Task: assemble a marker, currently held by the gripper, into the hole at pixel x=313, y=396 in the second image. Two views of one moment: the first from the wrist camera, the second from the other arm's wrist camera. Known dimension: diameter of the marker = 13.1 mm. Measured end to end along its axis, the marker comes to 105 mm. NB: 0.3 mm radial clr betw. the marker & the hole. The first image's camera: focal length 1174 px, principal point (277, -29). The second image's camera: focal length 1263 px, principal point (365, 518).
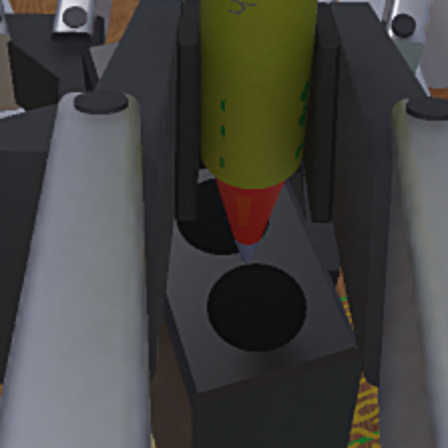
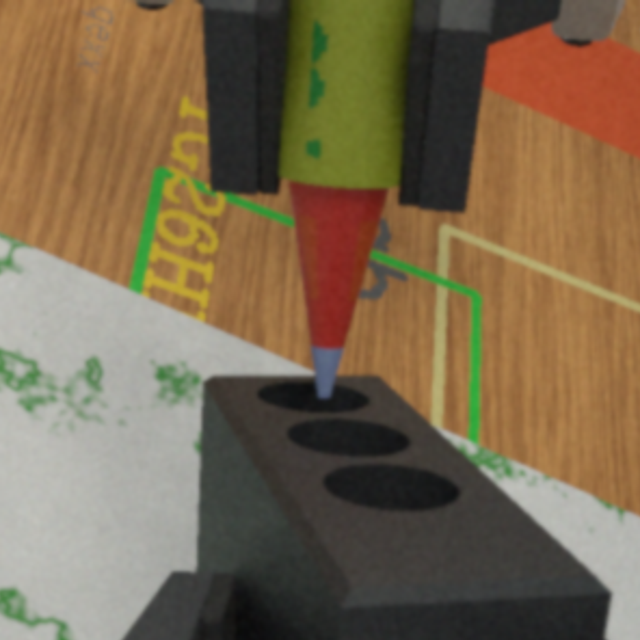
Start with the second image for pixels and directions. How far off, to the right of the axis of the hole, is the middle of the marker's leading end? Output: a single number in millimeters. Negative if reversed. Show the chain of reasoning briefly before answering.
Leading end at (323, 396), hole at (313, 396)
Gap along the axis ≈ 1.9 mm
Pushed straight in, it lands at (322, 412)
Its miss has a component of 10.3 px to the right
Scale that way ≈ 8.41 px/mm
Offset = 10.3 / 8.41 = 1.2 mm
Answer: 1.2
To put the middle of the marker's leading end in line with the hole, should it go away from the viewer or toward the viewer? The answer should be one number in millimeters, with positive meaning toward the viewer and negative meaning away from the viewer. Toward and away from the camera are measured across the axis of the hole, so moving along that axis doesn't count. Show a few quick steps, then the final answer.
The second image: leading end at (323, 396), hole at (313, 396)
The first image: leading end at (246, 258), hole at (256, 306)
Let g be the gap along the axis, d the offset away from the second image's camera, and s the offset to the right in the second image
s ≈ 1.2 mm
In the second image it looks 0.1 mm out along the axis: 0.96 g + 0.27 d = 0.1
In the first image it looks 6.3 mm out along the axis: 0.53 g - 0.85 d - 0.09 s = 6.3
Solving: g = 1.9 mm, d = -6.4 mm
Answer: -6.4
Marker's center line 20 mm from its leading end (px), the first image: (250, 169)
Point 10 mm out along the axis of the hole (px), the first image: (259, 264)
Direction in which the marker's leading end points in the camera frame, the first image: [-0.05, 0.74, 0.67]
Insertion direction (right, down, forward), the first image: [-0.05, 0.74, 0.67]
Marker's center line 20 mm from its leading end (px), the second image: (336, 222)
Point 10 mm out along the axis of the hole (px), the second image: (318, 315)
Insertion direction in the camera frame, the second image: [-0.08, 0.93, 0.36]
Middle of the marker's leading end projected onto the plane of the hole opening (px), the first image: (245, 266)
